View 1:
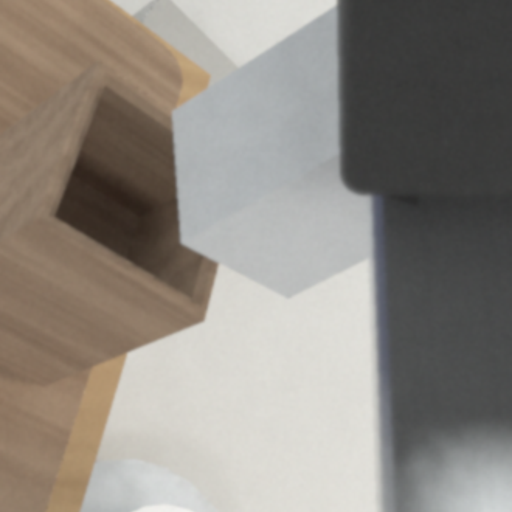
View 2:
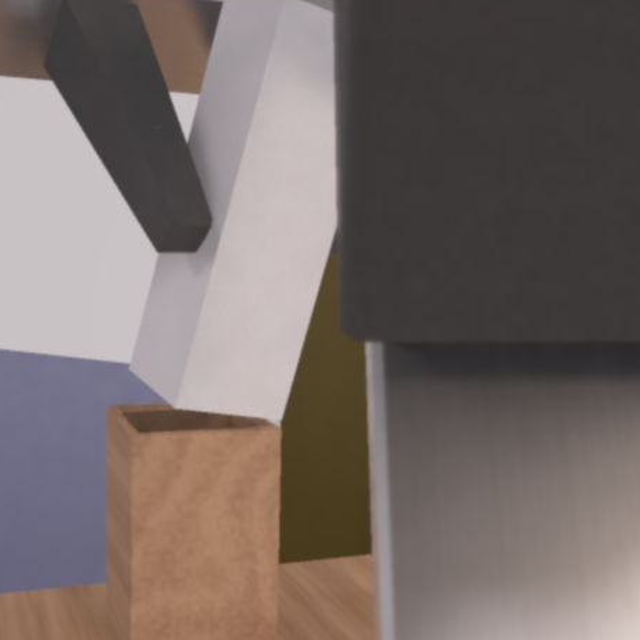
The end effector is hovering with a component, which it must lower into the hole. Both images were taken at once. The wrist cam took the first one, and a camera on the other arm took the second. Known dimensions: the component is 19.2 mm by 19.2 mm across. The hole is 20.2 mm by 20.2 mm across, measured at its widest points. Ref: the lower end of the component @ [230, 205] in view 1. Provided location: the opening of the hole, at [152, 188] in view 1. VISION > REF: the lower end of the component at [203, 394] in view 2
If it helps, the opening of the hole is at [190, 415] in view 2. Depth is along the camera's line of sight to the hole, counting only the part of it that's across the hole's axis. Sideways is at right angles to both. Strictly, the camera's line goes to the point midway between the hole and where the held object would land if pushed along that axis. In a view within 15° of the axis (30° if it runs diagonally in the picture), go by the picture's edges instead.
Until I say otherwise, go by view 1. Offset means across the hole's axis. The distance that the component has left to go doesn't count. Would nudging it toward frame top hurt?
No
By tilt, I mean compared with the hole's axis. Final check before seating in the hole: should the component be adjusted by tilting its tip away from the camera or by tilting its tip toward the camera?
It should be adjusted by tilting its tip 14° away from the camera.
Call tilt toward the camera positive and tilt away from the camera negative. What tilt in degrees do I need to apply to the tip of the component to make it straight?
-14°
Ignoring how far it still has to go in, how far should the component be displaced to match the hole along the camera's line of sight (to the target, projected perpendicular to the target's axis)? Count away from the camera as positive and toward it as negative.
-5.1 mm
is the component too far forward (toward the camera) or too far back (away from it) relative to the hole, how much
too far back, 5.1 mm
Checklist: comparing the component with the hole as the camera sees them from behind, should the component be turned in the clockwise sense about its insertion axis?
Yes
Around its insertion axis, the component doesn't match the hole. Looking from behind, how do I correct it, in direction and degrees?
Clockwise by 12°
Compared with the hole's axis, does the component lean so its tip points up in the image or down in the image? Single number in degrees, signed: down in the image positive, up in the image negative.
+2
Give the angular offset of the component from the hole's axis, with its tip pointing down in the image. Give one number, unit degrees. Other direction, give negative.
+2
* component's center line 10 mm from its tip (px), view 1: [294, 169]
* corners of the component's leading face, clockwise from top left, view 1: [171, 111], [270, 175], [288, 299], [181, 243]
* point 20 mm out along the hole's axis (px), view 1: [260, 126]
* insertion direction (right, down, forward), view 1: [-0.69, 0.35, 0.63]
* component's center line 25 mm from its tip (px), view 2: [243, 247]
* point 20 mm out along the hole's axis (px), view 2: [191, 299]
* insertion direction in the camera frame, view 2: [-0.02, 0.99, 0.11]
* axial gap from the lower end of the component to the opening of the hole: 5.2 mm
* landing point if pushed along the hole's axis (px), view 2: [203, 425]
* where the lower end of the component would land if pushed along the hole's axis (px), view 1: [204, 219]
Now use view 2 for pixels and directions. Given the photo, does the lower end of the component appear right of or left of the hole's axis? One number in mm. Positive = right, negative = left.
+2.2
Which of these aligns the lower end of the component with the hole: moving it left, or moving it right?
left
